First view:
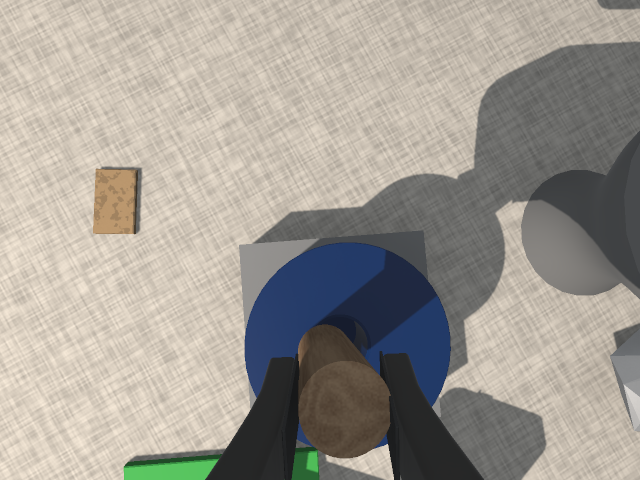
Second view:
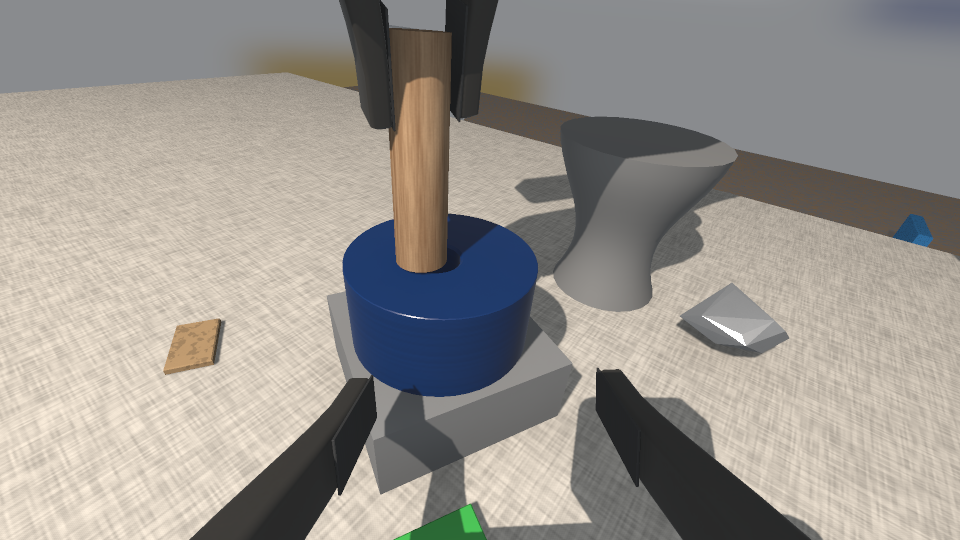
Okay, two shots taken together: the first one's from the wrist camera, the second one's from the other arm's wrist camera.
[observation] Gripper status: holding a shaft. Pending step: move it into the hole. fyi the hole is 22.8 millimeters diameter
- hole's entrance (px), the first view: [339, 345]
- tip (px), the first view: [324, 351]
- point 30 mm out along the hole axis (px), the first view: [347, 361]
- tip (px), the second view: [421, 258]
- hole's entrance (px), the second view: [434, 256]
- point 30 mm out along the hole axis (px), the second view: [435, 191]
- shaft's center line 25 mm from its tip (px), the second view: [420, 203]
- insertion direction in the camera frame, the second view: [-0.07, 0.83, 0.56]
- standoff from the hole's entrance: 1.2 mm
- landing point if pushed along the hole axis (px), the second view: [421, 261]
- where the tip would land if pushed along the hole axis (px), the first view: [324, 351]
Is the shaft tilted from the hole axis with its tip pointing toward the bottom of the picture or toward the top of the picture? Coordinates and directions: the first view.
down
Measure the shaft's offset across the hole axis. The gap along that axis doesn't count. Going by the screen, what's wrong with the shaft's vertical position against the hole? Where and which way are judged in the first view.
It's low
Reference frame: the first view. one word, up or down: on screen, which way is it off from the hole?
down
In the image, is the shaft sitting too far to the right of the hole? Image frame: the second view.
No
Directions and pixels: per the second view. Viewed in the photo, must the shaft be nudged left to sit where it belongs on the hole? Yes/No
No
